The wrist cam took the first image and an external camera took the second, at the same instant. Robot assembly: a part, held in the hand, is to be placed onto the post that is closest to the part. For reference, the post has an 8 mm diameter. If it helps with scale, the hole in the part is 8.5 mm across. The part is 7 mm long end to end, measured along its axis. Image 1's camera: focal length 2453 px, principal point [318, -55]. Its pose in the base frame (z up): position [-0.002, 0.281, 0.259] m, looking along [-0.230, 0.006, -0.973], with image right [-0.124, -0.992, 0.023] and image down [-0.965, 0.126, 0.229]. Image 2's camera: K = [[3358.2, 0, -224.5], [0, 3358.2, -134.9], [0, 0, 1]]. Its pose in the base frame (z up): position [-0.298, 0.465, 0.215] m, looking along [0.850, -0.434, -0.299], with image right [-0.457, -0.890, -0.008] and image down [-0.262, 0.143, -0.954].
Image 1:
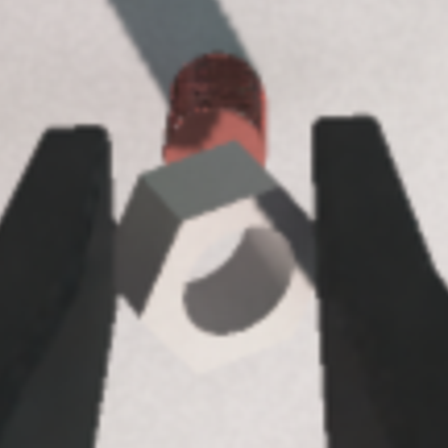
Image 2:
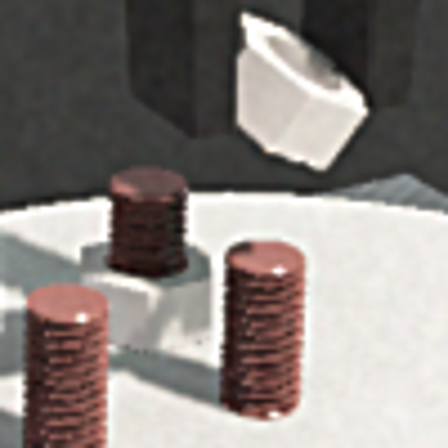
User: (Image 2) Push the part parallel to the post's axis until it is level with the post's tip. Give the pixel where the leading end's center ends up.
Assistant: [257, 258]

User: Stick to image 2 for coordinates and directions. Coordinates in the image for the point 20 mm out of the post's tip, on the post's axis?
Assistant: [273, 56]

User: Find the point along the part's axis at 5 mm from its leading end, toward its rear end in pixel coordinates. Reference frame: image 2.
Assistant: [292, 78]

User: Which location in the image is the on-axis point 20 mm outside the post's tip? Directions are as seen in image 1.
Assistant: [209, 252]

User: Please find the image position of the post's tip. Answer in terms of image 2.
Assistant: [265, 254]

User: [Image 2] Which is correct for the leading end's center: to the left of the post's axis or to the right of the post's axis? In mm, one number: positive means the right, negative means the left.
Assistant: -0.8

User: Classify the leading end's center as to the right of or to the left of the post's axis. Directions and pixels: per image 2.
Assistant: Left

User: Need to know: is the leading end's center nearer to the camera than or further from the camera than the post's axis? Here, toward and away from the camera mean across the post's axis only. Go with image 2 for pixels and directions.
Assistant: Nearer

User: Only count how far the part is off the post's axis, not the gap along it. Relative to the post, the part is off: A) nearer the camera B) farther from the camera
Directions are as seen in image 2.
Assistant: A

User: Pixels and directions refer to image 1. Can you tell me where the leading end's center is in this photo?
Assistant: [193, 230]

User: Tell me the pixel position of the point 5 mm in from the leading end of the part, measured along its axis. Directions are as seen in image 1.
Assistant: [226, 267]

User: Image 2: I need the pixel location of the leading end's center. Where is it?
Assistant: [262, 120]

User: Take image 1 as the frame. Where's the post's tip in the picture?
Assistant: [214, 158]

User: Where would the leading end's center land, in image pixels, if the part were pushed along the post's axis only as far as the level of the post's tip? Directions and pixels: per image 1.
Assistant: [198, 166]
